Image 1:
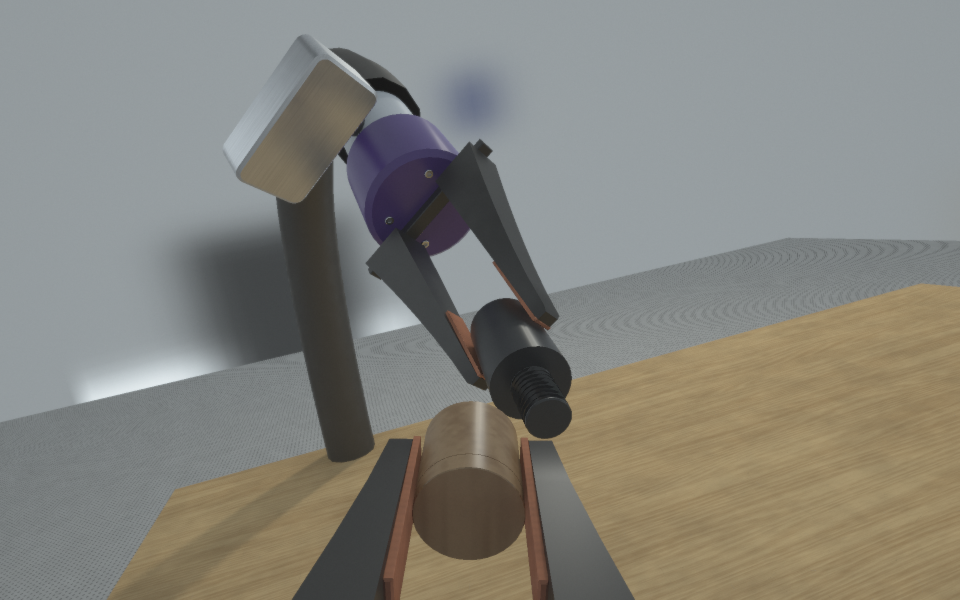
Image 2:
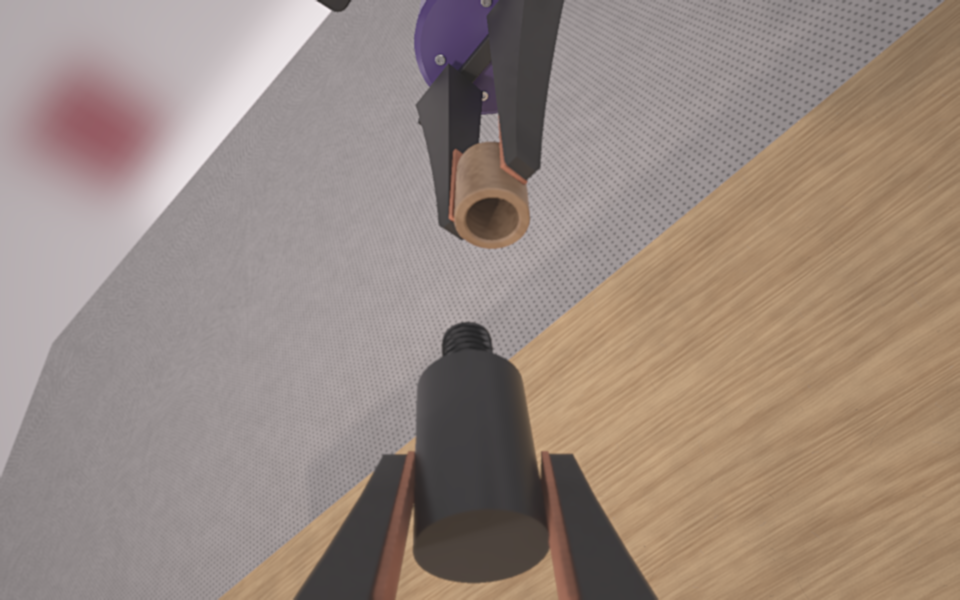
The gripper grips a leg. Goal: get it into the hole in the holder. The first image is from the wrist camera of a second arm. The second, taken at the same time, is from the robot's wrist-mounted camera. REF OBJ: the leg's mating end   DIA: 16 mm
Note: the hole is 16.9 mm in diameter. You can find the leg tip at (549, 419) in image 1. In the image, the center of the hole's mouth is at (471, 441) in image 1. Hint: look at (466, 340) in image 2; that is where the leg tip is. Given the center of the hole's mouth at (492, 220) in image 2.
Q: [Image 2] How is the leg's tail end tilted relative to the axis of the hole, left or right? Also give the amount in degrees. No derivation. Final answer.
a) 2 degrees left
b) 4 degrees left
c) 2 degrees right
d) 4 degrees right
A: d

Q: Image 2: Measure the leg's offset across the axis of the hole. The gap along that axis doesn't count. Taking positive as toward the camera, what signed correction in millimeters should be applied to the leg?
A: +24.9 mm

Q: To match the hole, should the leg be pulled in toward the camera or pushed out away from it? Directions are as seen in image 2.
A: Pulled in

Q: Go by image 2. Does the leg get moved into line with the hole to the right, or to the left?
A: right

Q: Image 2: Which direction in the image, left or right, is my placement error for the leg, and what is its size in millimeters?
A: Left, 8.0 mm

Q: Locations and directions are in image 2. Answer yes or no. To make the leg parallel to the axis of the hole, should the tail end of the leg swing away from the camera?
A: yes

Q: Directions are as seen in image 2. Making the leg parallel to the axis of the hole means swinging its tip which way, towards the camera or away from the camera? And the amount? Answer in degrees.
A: 10 degrees towards
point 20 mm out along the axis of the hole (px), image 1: (472, 402)
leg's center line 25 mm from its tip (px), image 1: (528, 379)
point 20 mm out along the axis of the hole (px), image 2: (493, 263)
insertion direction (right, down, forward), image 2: [0.00, -0.73, 0.69]
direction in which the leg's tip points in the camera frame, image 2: [-0.06, -0.59, 0.80]
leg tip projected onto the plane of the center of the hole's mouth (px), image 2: (467, 278)
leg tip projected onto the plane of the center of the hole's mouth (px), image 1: (561, 475)
